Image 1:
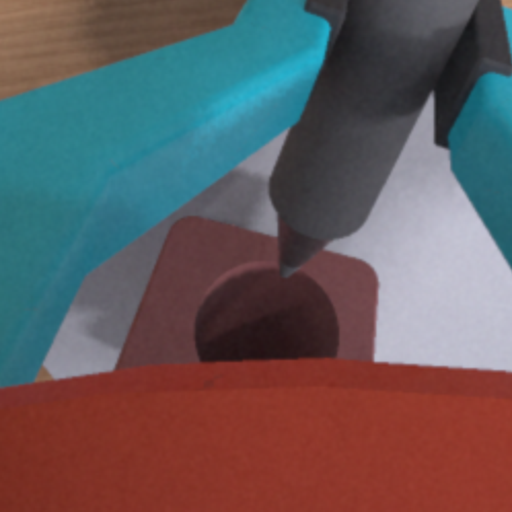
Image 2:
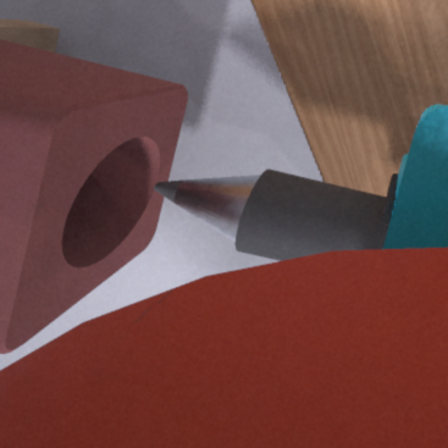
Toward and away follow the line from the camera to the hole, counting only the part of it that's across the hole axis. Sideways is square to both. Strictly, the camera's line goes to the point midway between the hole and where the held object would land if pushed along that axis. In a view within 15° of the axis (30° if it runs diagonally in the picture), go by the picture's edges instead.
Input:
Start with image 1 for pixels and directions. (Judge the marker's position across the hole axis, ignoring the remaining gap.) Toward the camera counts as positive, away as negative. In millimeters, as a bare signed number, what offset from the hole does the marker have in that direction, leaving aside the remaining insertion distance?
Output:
-9.2

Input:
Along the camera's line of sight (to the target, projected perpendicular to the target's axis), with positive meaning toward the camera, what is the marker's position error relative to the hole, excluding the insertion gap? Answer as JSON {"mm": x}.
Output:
{"mm": -9.2}

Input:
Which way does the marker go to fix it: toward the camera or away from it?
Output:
Toward the camera, 9.2 mm.
